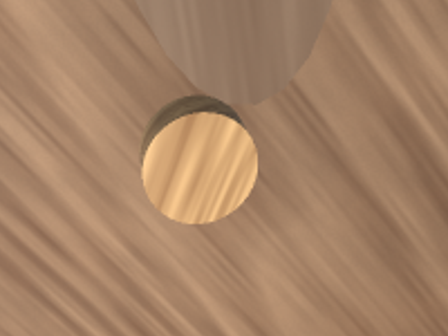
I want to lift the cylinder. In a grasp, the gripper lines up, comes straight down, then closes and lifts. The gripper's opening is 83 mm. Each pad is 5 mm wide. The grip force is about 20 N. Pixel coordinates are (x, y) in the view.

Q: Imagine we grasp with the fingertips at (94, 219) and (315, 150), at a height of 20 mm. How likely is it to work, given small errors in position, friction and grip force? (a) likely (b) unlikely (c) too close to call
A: c
